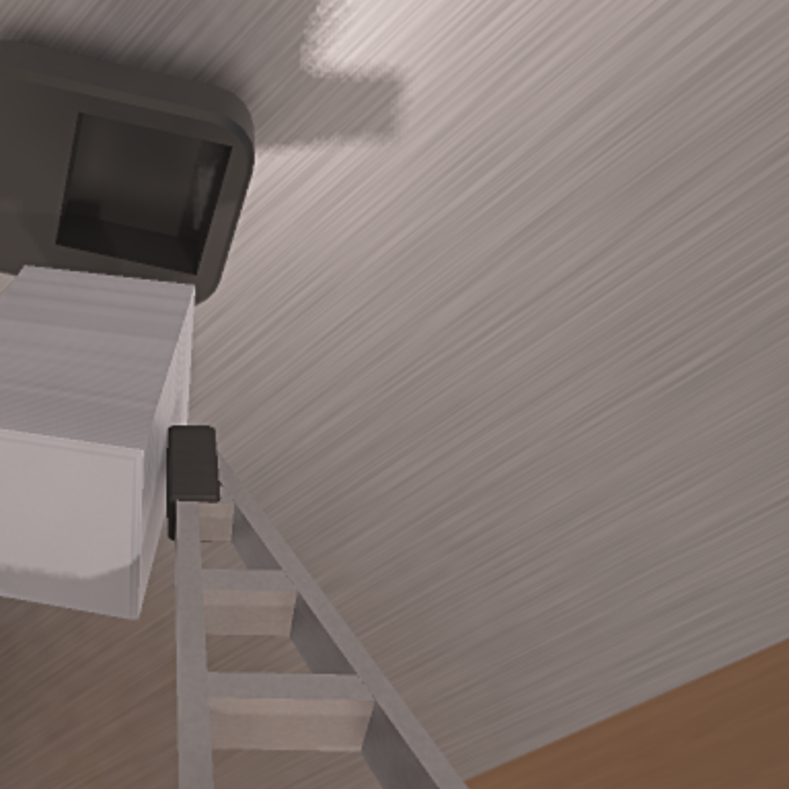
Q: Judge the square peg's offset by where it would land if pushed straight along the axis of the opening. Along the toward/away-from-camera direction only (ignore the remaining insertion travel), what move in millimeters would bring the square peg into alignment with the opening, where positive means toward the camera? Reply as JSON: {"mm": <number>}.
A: {"mm": 12.6}
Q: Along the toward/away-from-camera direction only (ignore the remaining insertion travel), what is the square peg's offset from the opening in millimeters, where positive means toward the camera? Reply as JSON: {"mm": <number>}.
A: {"mm": -12.6}
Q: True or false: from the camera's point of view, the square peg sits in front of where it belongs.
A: False
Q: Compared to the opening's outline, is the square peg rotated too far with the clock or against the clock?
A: against
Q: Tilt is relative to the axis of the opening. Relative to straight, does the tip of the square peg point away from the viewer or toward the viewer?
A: away
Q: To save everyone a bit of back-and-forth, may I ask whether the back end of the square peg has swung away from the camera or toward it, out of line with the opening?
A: Toward
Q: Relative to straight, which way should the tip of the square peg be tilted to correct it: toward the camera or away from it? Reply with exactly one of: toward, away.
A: toward
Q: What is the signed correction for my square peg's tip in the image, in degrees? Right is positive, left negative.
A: -7°
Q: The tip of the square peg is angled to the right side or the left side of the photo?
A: It is angled to the right side.
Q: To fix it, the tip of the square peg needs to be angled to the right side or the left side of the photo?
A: It needs to be angled to the left side.
